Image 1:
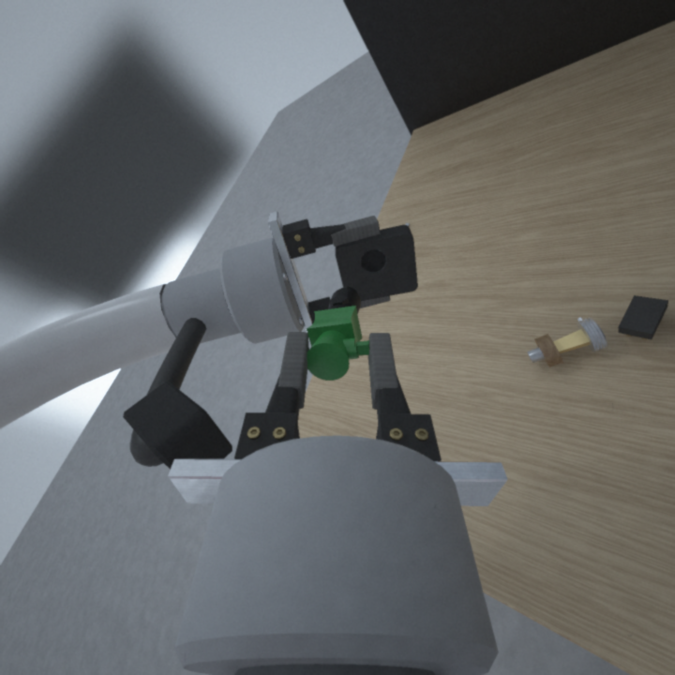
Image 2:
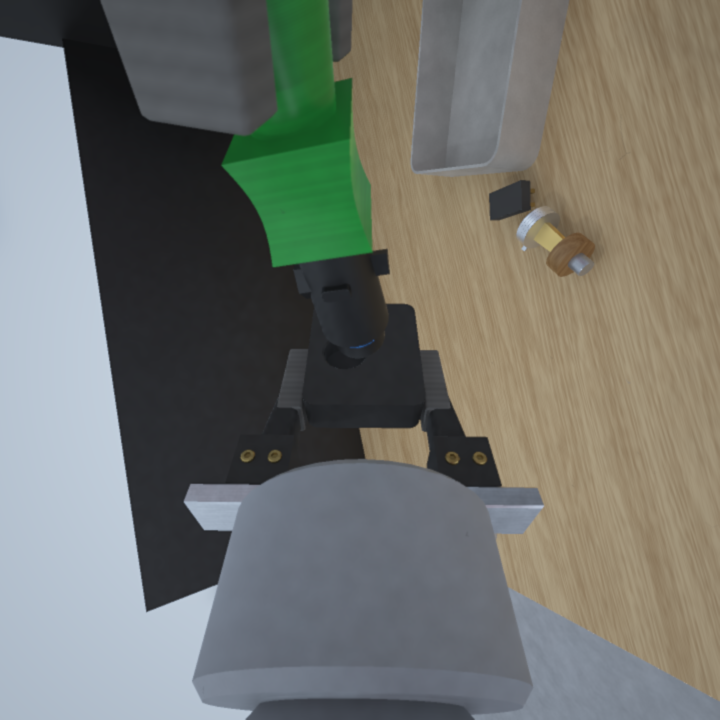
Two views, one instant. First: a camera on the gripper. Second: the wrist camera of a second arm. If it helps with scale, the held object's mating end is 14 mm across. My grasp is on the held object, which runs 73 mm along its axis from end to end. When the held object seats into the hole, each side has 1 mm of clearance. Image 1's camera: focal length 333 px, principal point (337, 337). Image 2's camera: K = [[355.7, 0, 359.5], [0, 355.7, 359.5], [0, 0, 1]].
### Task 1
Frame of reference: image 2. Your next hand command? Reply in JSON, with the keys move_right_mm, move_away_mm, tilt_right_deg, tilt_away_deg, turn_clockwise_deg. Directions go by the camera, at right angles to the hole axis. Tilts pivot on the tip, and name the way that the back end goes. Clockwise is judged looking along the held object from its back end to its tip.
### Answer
{"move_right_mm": -5.2, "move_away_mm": 19.2, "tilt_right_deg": 11, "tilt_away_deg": 5, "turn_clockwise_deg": 0}
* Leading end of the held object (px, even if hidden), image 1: (347, 296)
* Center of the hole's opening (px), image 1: (373, 261)
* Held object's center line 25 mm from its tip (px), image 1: (342, 314)
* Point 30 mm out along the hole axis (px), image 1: (377, 284)
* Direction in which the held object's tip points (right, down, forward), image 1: [0.14, -0.48, 0.86]
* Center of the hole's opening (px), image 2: (345, 351)
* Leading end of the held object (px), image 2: (360, 338)
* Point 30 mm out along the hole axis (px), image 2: (341, 288)
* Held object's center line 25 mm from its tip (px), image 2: (340, 272)
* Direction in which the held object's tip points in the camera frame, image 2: [0.19, 0.55, 0.81]
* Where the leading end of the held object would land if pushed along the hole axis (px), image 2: (360, 393)
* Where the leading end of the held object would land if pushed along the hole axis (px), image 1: (347, 275)
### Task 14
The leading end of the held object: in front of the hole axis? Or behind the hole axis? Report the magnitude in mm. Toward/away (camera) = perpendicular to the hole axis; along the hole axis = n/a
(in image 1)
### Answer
8 mm behind
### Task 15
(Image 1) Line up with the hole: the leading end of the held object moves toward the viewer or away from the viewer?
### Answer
Toward
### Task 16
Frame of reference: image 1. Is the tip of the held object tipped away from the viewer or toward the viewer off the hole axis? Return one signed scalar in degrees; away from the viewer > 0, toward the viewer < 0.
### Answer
10
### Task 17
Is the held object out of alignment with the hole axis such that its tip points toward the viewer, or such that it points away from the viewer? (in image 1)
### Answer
Away
